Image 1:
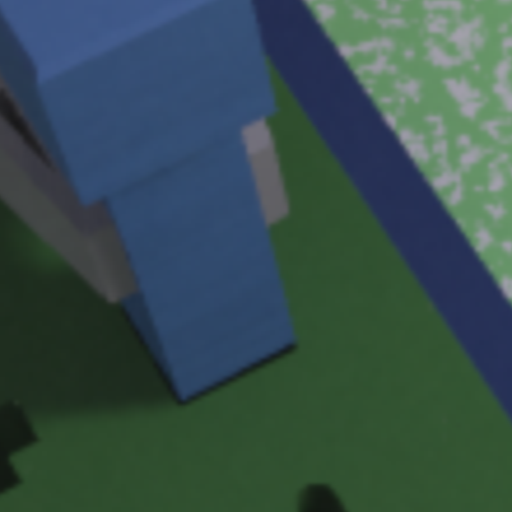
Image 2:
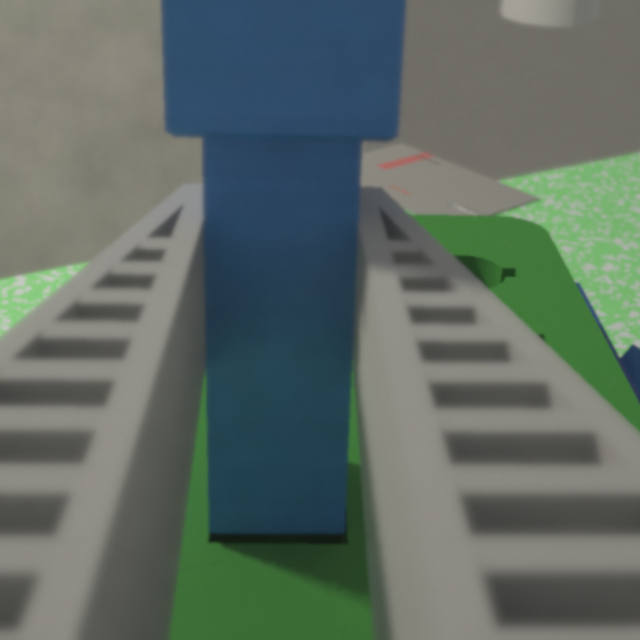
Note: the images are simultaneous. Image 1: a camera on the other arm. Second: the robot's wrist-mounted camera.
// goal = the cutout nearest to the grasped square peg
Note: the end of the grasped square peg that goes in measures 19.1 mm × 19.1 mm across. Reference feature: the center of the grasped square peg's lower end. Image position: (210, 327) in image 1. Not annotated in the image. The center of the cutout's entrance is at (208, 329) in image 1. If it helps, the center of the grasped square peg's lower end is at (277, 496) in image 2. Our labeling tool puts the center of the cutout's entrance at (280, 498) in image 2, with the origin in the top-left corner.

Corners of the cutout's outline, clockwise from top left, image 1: (120, 309), (237, 252), (297, 348), (179, 408)
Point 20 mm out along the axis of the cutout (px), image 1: (185, 256)
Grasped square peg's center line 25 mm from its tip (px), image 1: (181, 237)
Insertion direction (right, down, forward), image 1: [-0.02, 0.40, 0.92]
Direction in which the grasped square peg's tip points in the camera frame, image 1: [-0.02, 0.39, 0.92]
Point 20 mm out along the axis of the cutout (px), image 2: (281, 383)
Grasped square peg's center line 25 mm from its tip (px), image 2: (280, 349)
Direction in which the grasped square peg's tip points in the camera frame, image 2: [-0.04, 0.93, 0.38]
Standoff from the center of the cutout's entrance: 0.3 mm
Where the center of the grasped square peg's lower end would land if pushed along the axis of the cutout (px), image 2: (277, 498)
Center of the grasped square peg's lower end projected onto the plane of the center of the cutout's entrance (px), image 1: (210, 328)

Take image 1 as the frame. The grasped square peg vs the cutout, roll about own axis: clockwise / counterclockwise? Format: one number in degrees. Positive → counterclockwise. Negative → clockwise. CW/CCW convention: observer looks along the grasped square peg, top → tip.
1

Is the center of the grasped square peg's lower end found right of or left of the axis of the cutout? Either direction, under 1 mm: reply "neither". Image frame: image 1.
neither

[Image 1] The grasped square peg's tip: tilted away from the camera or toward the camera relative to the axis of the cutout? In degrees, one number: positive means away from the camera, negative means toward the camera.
1

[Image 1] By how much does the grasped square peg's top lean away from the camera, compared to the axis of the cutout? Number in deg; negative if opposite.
-1
